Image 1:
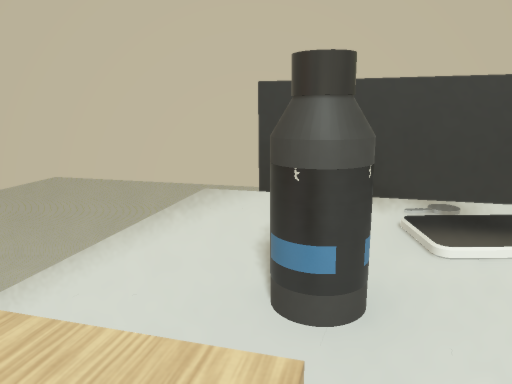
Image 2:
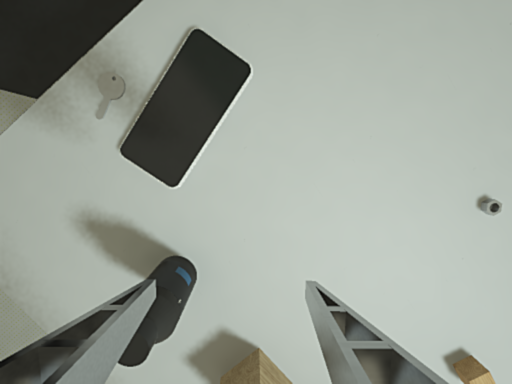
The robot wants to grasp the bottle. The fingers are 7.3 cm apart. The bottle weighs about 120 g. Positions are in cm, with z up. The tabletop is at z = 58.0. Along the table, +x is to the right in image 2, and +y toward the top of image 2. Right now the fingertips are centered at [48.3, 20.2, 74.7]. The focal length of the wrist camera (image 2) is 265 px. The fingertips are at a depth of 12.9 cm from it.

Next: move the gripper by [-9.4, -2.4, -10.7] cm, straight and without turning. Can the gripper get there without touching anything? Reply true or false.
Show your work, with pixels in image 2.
Path of the gripper's tip: [230, 288] to [136, 255]
Height above the table: 16.7 cm to 6.0 cm
Nothing is in the way.
Answer: true

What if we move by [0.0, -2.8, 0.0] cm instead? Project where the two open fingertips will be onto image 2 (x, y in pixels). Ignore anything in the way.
[158, 340] and [303, 340]

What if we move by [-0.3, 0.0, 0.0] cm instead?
[149, 288] and [299, 289]

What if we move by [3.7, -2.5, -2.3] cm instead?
[235, 309] and [359, 310]
